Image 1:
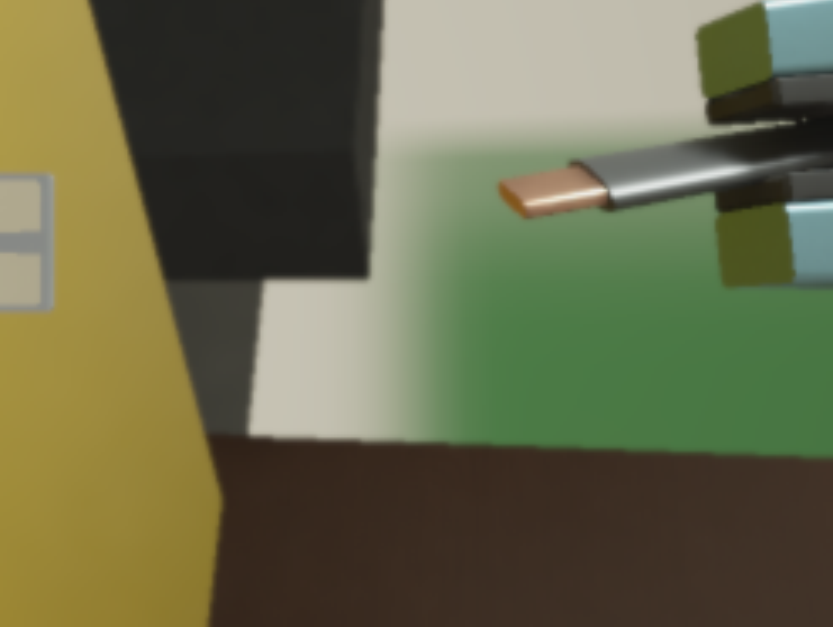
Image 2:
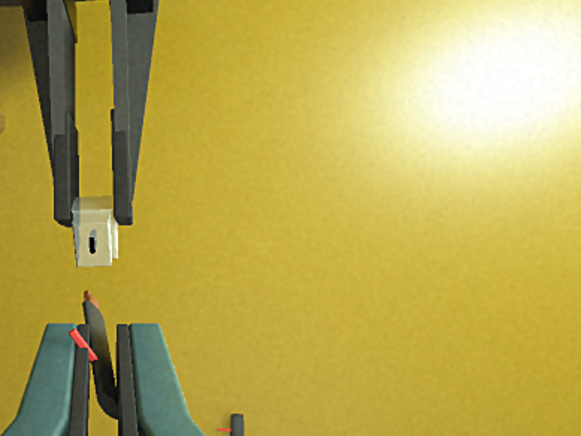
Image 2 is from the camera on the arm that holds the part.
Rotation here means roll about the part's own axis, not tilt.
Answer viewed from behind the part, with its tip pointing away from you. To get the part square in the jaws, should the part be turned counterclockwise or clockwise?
clockwise
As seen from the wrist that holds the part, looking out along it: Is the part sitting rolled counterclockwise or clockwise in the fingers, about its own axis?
counterclockwise
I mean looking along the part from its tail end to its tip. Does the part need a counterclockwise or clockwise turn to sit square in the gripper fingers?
clockwise
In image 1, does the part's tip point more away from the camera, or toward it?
toward
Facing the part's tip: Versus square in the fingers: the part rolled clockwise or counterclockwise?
clockwise
